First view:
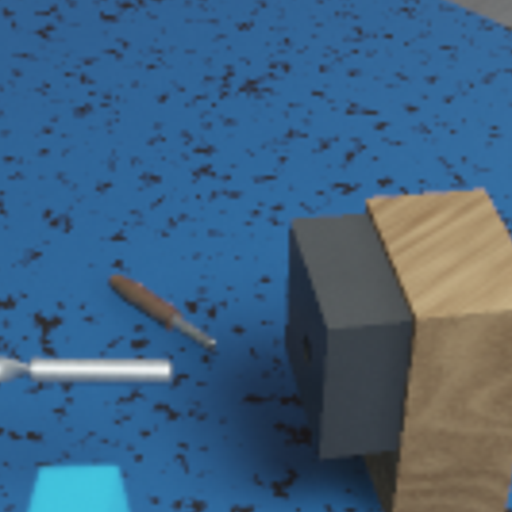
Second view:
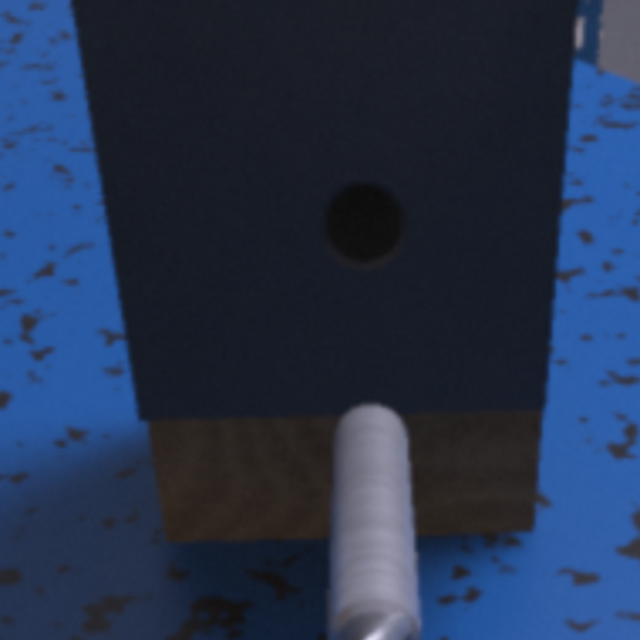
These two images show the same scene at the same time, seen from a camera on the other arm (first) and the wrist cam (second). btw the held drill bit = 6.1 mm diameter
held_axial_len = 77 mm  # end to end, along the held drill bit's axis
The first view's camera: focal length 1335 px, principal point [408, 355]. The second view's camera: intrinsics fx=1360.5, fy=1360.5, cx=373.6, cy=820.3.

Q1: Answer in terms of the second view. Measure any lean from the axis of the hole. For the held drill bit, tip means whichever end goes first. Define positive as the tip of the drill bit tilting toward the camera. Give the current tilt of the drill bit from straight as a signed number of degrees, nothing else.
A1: -9
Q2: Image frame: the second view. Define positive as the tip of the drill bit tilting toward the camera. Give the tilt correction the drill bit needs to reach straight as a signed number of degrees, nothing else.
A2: 9
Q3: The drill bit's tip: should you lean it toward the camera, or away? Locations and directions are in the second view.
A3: toward
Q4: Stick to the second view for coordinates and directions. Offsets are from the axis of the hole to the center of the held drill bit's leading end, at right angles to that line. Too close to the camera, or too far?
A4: Too far.
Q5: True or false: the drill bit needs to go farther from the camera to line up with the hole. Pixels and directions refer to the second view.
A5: False
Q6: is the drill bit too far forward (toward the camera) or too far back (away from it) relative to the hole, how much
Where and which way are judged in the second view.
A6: too far back, 2.7 mm
